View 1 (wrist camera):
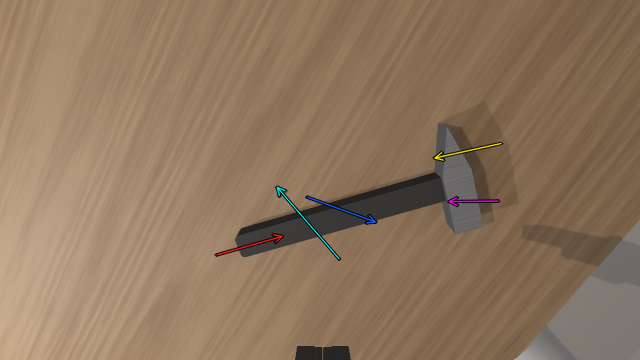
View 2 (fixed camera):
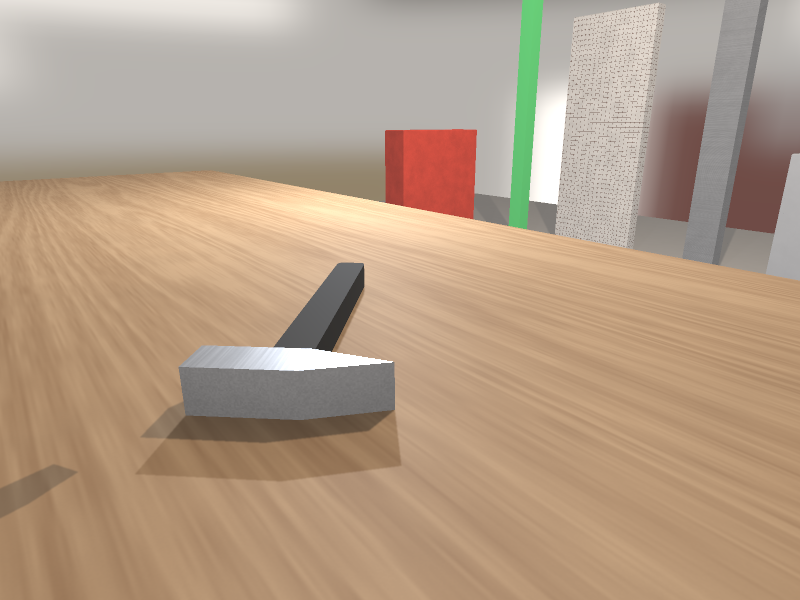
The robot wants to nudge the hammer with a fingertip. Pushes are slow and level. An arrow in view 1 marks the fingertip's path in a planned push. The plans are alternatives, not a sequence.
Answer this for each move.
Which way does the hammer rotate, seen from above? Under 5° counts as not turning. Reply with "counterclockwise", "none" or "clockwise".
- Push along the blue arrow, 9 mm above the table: counterclockwise
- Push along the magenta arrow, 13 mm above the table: clockwise
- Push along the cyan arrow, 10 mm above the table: clockwise
